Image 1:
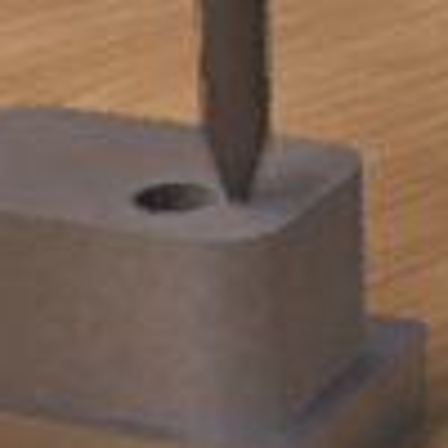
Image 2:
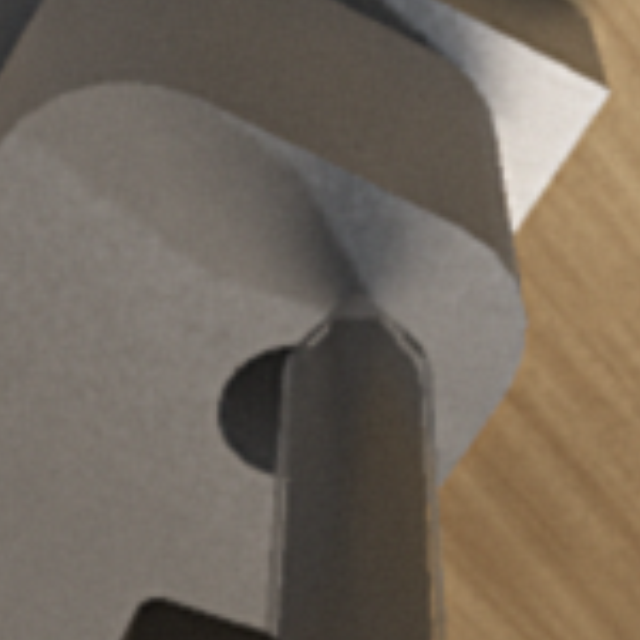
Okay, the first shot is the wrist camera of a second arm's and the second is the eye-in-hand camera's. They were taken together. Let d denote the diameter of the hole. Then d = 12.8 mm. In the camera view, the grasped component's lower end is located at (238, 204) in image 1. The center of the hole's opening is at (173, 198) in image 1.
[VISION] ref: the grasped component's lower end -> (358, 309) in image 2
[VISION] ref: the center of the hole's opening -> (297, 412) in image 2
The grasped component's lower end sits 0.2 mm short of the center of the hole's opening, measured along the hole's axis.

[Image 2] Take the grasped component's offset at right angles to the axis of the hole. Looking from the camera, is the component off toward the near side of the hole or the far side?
Near side
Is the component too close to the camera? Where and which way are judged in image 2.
Yes.
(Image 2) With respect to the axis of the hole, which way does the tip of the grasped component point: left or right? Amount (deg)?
right, 1°
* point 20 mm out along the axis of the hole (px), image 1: (166, 71)
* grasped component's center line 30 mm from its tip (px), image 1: (233, 9)
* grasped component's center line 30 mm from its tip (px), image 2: (355, 561)
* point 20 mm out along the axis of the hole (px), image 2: (291, 582)
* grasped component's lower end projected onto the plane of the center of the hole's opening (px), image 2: (358, 307)
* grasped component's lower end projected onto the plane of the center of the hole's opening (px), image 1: (238, 205)
